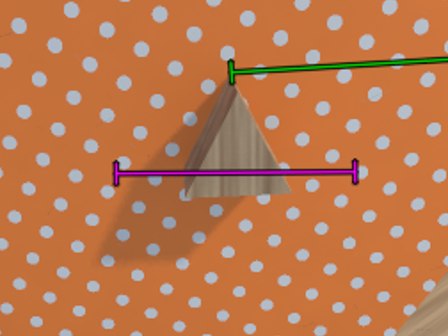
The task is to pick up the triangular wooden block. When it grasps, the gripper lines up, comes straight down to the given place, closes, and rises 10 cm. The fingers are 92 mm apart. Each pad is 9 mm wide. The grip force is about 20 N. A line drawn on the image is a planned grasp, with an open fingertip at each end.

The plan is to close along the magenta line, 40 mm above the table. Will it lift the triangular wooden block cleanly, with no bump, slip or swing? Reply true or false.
false
